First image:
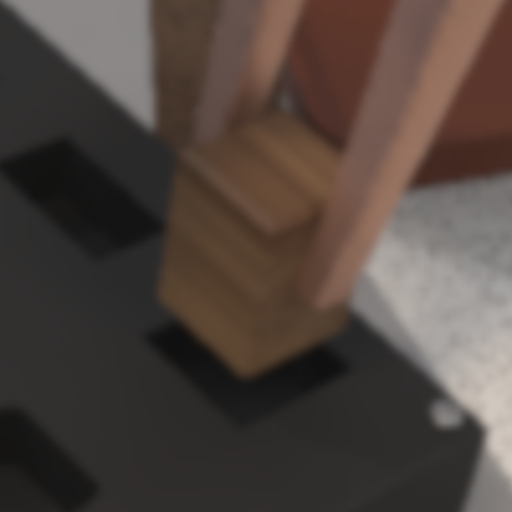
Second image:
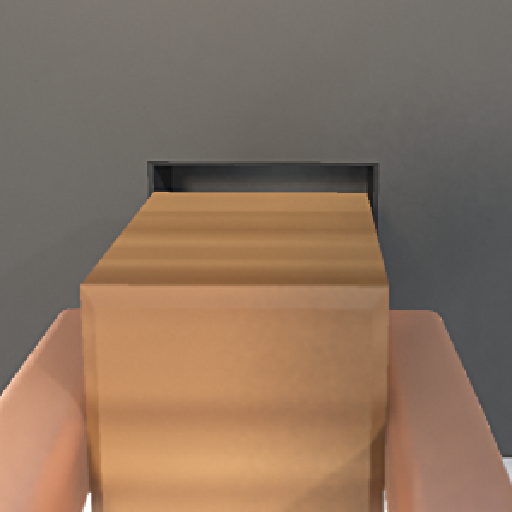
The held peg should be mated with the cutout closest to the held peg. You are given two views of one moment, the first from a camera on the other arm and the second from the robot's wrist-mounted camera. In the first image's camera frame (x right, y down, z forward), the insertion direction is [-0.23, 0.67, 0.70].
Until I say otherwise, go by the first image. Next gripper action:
It's lined up and straight, so slide it straight in.
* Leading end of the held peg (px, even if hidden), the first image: [251, 317]
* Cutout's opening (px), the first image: [248, 352]
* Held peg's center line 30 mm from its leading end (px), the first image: [278, 174]
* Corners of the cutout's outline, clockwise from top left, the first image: [143, 335], [256, 282], [352, 368], [240, 427]
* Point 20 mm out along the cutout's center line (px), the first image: [265, 261]
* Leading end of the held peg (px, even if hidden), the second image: [261, 290]
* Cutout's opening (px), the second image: [264, 273]
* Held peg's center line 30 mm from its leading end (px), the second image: [237, 422]
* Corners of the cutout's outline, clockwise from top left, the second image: [152, 166], [374, 167], [370, 375], [158, 374]
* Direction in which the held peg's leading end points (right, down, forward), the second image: [-0.01, -0.20, 0.98]
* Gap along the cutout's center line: 7.9 mm
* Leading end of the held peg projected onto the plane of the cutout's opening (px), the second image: [266, 268]
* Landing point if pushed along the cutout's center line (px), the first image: [245, 352]
